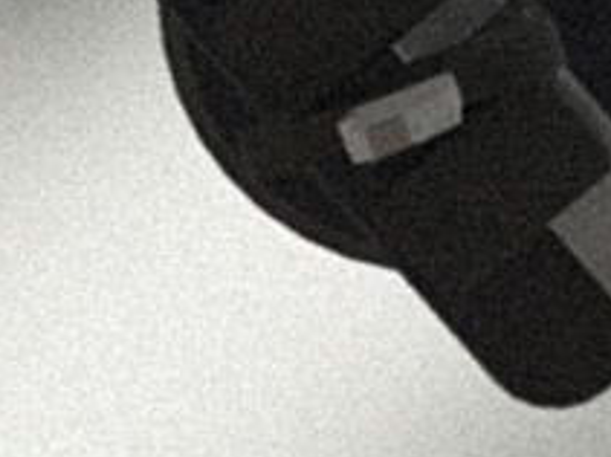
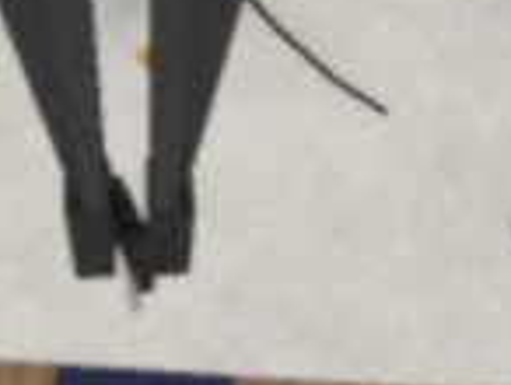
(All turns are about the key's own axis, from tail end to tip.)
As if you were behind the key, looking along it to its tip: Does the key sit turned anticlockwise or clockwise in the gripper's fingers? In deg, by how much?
20 degrees anticlockwise
